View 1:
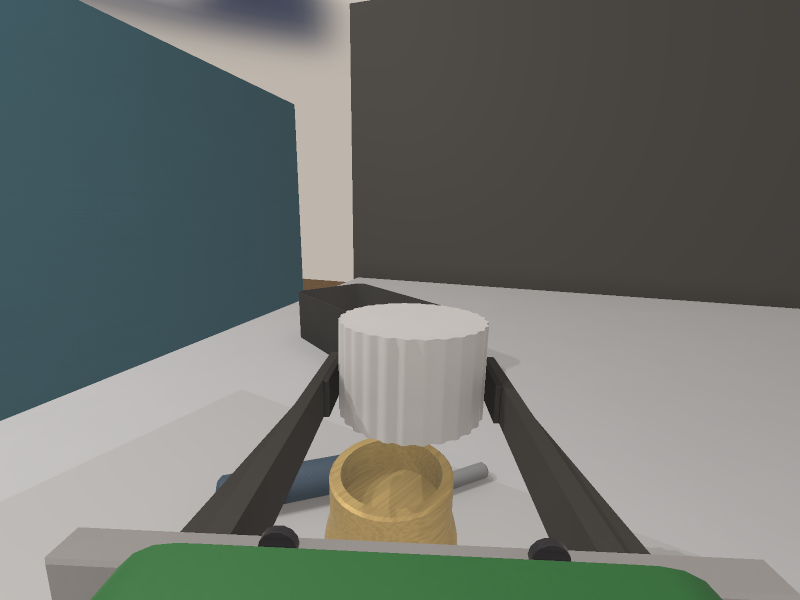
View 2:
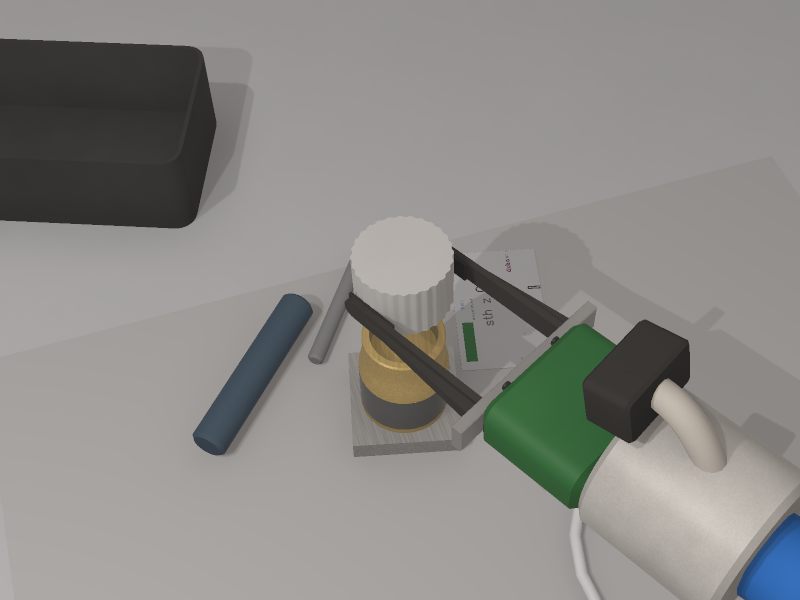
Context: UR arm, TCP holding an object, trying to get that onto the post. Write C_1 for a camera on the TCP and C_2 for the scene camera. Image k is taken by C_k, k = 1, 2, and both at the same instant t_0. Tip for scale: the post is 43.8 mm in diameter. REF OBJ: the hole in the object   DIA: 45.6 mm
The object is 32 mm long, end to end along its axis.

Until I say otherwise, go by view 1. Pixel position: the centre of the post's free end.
(391, 469)

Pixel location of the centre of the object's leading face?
(410, 405)

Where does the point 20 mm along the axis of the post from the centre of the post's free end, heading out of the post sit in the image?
(392, 419)

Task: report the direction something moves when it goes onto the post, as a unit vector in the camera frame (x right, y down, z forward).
[-0.01, 0.97, 0.23]

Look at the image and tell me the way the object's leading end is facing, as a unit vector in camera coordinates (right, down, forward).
[-0.02, 0.98, 0.19]

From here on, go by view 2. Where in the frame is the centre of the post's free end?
(403, 333)

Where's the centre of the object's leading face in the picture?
(404, 295)

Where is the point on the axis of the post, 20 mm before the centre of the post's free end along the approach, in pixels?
(403, 311)

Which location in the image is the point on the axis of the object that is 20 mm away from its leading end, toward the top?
(402, 270)

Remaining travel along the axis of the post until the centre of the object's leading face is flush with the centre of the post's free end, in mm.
22.2 mm

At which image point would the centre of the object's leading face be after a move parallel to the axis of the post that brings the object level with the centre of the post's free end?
(404, 320)

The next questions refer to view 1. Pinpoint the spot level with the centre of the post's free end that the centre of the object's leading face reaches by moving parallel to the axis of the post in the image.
(409, 460)

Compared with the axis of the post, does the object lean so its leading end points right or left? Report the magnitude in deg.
0.5 degrees left

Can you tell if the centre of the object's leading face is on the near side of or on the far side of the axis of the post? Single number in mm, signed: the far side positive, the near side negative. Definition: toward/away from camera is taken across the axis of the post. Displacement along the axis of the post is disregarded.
5.5

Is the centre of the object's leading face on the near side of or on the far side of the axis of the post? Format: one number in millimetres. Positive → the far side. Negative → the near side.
5.5

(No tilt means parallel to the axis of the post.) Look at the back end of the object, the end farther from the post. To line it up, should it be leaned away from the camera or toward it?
Toward it

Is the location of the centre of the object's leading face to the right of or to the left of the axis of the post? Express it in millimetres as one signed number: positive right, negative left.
6.3

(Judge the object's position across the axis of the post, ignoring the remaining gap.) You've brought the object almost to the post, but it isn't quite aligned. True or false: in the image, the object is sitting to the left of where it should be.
False
